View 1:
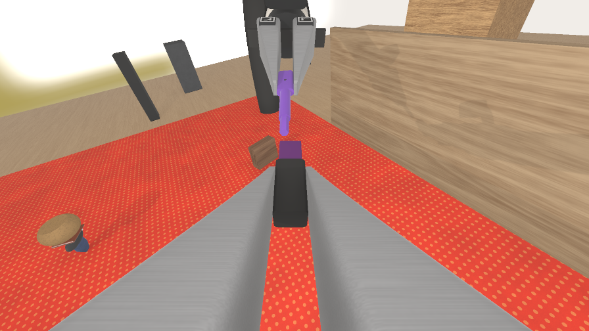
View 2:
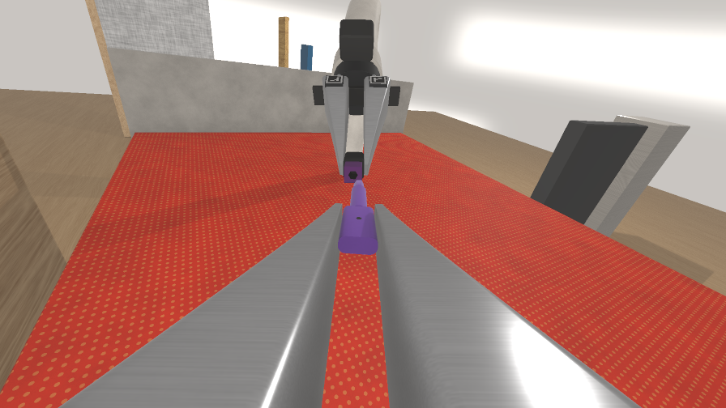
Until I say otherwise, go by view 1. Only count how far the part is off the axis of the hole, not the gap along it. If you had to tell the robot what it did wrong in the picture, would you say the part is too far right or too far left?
I'd say it's too far left.
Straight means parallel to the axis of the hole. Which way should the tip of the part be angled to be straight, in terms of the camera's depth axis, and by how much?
Toward the camera, 2°
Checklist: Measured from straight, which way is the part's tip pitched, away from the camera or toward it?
The tip is pitched 2° away from the camera.
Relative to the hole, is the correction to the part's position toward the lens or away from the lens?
Toward the lens
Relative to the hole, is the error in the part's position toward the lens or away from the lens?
Away from the lens
